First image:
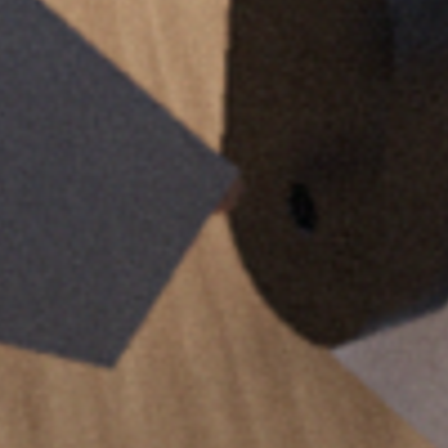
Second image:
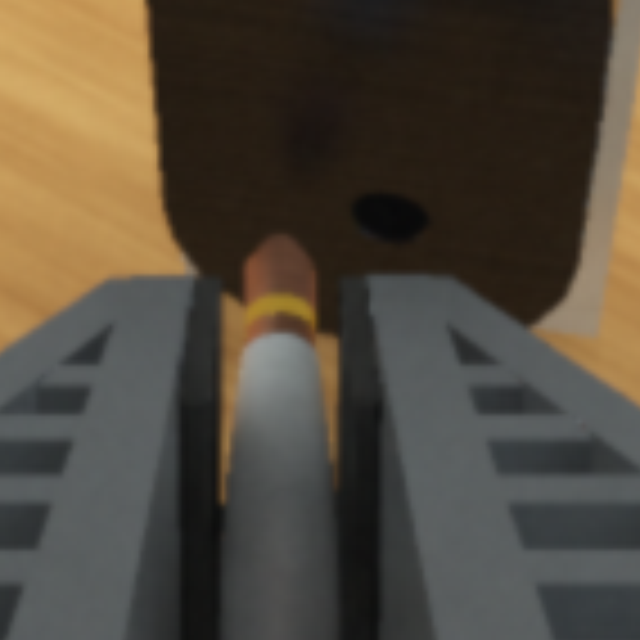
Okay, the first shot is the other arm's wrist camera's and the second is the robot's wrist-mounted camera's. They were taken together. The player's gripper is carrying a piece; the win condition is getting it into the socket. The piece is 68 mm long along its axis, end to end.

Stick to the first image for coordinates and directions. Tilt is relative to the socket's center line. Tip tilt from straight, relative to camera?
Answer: 15° away from the camera.

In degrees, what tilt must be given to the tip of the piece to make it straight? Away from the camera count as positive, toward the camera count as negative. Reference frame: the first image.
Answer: -15°

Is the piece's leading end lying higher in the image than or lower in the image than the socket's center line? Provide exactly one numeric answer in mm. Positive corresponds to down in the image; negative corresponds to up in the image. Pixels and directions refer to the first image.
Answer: -3.3

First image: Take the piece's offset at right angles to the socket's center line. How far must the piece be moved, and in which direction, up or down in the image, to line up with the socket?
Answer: 3.3 mm down

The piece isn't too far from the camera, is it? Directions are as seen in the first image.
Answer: Yes, it is.

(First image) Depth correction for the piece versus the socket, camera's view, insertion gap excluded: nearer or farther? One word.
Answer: nearer
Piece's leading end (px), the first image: (237, 186)
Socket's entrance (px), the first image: (301, 208)
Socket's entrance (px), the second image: (389, 218)
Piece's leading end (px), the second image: (279, 245)
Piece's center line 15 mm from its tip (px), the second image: (279, 451)
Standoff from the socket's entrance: 2.8 mm
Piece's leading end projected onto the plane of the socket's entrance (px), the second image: (289, 205)
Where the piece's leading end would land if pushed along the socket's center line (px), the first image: (265, 178)
